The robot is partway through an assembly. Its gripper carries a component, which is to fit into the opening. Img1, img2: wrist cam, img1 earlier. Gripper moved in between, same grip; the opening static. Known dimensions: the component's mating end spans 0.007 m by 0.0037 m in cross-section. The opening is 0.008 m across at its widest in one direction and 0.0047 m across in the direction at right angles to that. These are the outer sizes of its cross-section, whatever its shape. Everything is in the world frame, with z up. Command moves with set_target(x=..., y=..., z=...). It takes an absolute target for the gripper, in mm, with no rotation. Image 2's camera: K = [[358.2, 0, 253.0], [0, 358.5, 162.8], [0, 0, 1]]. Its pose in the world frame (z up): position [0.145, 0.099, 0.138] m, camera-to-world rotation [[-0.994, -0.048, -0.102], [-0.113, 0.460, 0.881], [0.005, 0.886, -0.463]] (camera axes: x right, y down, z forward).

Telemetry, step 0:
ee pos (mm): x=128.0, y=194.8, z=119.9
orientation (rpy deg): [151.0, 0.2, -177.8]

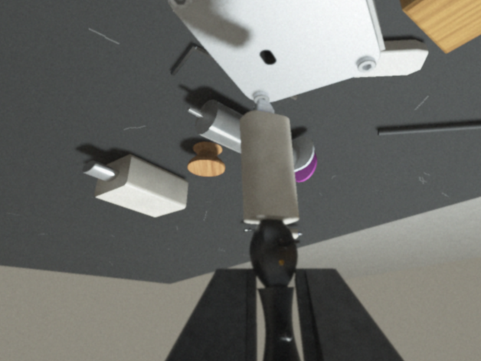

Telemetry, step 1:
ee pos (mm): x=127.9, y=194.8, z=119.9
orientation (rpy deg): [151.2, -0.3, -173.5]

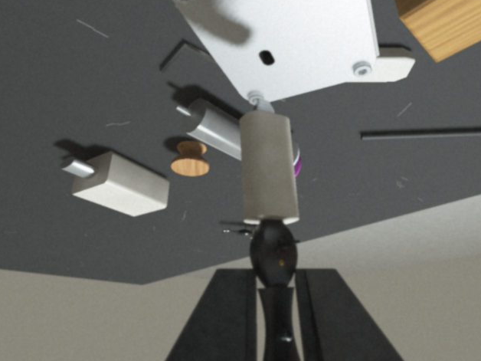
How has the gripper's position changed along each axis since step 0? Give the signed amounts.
x=-0.1, y=0.0, z=0.0
